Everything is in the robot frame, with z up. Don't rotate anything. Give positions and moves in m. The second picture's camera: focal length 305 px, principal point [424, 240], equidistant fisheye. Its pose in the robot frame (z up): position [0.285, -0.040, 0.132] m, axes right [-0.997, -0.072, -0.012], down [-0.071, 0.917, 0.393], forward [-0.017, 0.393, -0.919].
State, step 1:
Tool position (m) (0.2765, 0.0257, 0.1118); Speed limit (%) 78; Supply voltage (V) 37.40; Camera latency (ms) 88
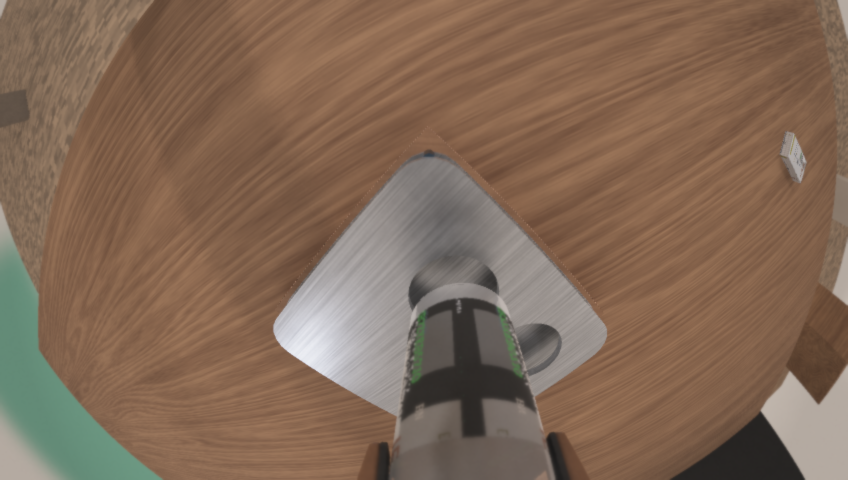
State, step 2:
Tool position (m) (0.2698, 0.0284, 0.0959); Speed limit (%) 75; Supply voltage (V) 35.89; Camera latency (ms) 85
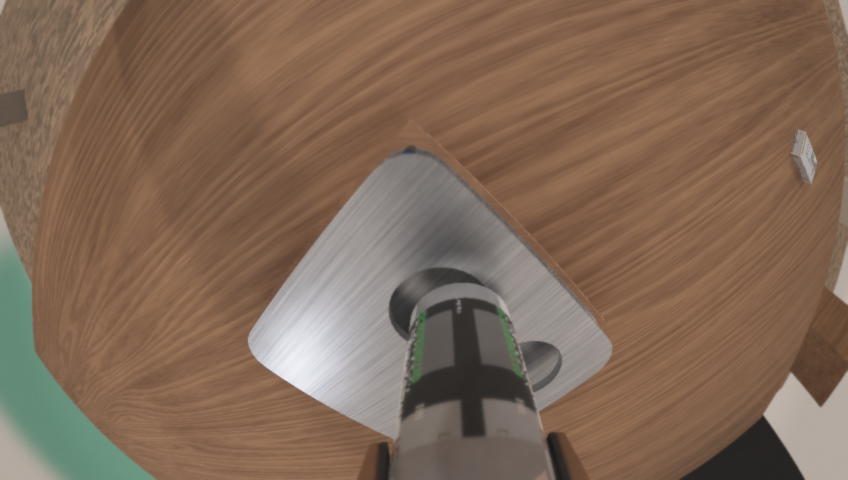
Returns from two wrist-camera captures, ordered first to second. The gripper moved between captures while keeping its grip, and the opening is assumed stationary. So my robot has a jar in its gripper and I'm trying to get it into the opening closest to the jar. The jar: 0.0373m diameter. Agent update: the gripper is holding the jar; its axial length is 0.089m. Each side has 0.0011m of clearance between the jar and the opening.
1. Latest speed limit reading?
75%
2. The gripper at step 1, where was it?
(0.2765, 0.0257, 0.1118)
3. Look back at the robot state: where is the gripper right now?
(0.2698, 0.0284, 0.0959)
